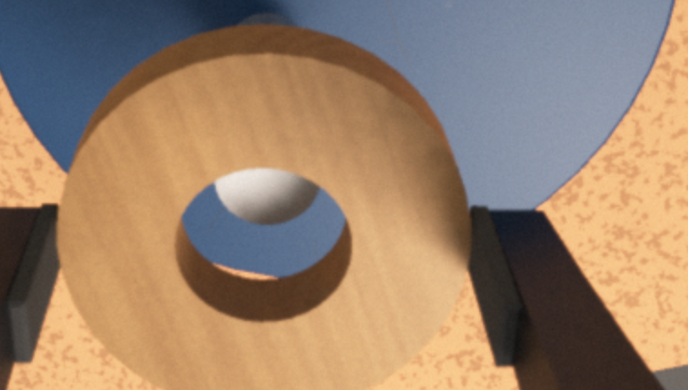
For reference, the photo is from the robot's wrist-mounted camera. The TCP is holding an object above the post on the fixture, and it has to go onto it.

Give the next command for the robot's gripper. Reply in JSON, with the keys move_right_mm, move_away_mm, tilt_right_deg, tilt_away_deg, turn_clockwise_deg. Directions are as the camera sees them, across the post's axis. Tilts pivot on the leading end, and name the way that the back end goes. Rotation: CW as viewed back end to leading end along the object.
{"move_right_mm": 0.5, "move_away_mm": -1.0, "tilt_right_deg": 0, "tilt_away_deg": 0, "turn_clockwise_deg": 0}

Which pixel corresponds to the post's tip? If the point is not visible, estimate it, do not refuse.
[267, 178]

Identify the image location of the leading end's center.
[263, 208]

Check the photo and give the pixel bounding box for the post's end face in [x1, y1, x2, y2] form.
[215, 130, 320, 224]

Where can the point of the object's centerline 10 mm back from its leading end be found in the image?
[263, 248]

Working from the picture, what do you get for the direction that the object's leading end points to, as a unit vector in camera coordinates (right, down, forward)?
[0.02, -0.45, 0.89]

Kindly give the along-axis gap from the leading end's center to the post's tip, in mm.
6 mm

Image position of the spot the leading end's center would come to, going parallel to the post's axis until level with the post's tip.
[263, 185]

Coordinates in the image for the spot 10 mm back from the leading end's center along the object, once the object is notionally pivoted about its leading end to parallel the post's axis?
[263, 248]

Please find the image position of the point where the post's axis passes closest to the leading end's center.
[267, 200]

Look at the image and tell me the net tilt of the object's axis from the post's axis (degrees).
0 deg
